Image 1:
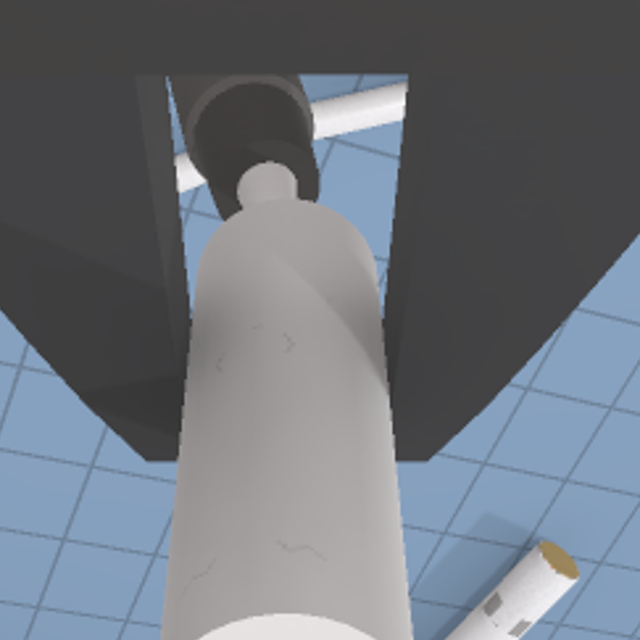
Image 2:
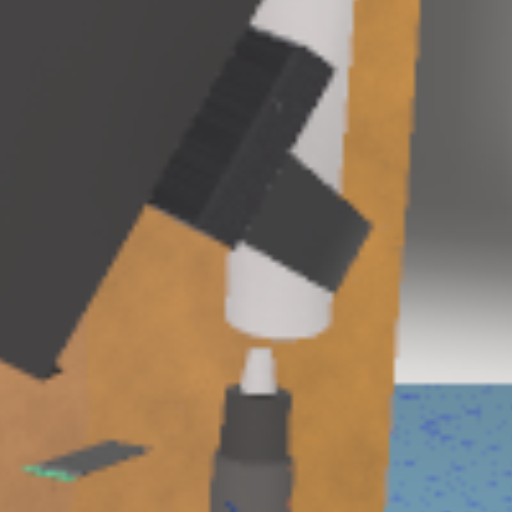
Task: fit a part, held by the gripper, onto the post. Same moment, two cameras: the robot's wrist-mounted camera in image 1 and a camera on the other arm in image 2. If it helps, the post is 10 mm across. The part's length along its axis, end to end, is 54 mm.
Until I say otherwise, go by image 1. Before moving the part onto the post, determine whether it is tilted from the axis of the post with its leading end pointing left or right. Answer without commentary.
right
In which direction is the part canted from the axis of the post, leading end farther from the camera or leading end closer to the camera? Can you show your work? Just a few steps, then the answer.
Leading end at (287, 283)
30 mm back along its center line: (286, 484)
If it were straight, that would be at (361, 531)
The difference has a component of 59.8 px closer to the camera
At about 11.09 px/mm, that's 59.8 / 11.09 = 5.4 mm
Its tail end leans asin(5.4 / 30) = 10° that way, so its leading end points farther from the camera
Answer: farther
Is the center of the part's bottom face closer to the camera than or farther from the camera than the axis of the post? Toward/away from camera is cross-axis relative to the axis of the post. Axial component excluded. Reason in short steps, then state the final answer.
Image 1: leading end at (287, 283), post at (278, 227)
Image 2: leading end at (277, 319), post at (260, 349)
Let g be the gap along the axis, d the offset away from image 1's camera, and s the offset to the right in image 1
s ≈ -0.7 mm
In image 1 it looks 4.4 mm out along the axis: 0.55 g + 0.84 d = 4.4
In image 2 it looks 4.3 mm out along the axis: 0.98 g + 0.16 d + 0.11 s = 4.3
Solving: g = 4.0 mm, d = 2.6 mm
Answer: farther
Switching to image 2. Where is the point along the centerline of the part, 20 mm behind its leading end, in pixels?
(287, 182)
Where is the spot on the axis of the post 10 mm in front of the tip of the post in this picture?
(265, 277)
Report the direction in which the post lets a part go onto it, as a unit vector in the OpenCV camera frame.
[-0.06, 1.00, 0.05]
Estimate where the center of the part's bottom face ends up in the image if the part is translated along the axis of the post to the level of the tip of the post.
(275, 347)
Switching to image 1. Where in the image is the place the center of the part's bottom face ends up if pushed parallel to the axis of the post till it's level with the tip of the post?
(278, 255)
